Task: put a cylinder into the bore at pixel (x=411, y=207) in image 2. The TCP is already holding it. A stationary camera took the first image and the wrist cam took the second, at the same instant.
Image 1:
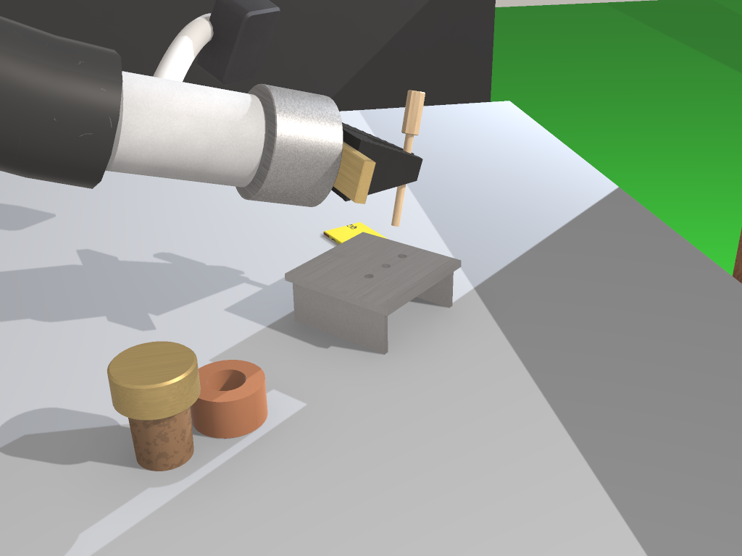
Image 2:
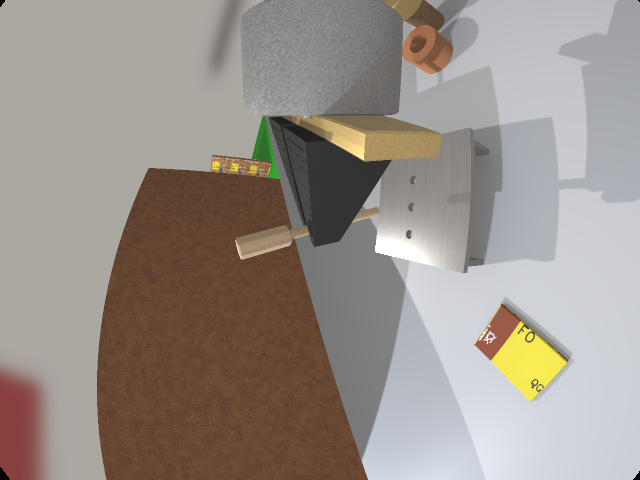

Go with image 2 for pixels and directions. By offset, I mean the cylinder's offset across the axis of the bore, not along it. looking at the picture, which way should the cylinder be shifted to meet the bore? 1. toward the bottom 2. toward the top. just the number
2
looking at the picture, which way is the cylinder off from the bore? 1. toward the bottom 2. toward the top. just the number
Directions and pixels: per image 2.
1
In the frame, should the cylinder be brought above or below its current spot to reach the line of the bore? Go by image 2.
Above
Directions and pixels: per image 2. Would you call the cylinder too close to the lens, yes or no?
No
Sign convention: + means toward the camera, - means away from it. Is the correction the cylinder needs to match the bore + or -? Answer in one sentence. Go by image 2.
The correction is +.
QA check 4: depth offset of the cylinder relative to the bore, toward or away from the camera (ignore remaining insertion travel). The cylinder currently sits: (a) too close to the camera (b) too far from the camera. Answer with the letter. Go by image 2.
b
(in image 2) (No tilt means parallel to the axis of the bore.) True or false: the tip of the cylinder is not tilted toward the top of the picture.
False
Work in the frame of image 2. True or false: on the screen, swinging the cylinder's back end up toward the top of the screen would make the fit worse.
False
